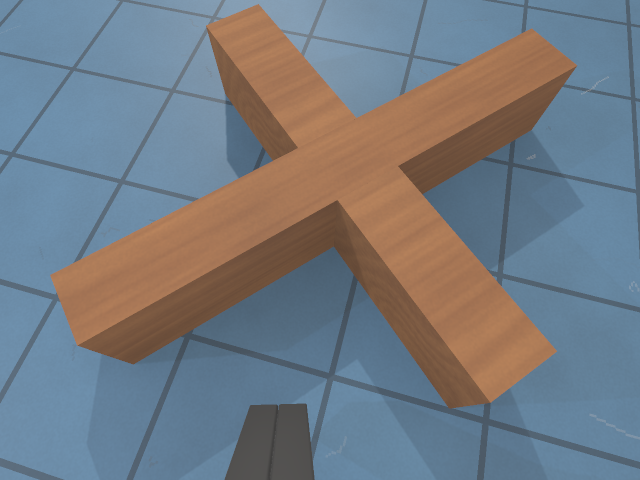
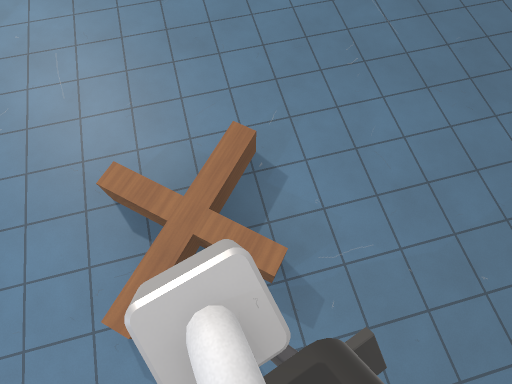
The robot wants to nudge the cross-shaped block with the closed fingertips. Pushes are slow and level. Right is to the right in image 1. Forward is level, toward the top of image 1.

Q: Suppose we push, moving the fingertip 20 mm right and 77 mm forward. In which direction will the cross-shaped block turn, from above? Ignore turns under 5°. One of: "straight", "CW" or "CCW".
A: straight
